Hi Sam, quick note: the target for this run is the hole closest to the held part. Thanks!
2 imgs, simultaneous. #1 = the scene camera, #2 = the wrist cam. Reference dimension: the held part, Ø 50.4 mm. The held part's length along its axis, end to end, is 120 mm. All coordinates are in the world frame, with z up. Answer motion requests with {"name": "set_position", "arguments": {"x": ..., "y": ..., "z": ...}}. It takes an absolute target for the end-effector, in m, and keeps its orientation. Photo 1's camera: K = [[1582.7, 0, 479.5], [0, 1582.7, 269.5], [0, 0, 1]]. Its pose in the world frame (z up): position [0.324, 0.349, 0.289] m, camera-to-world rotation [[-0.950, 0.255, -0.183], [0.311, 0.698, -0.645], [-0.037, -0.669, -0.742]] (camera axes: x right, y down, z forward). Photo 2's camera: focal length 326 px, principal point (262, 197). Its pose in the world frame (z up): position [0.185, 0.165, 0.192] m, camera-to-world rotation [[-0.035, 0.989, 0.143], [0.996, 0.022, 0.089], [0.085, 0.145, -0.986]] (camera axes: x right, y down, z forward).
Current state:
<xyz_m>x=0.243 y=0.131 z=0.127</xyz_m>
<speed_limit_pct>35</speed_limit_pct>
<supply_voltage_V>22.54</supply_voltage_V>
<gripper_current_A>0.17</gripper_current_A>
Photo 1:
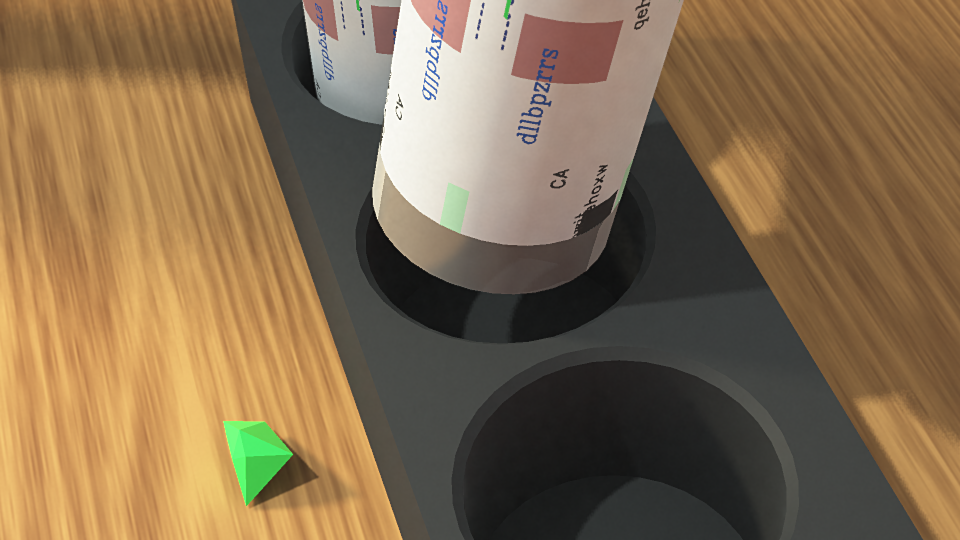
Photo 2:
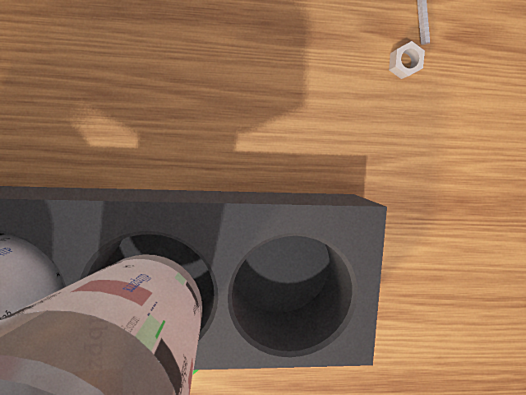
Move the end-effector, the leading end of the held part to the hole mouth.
{"name": "set_position", "arguments": {"x": 0.240, "y": 0.131, "z": 0.120}}
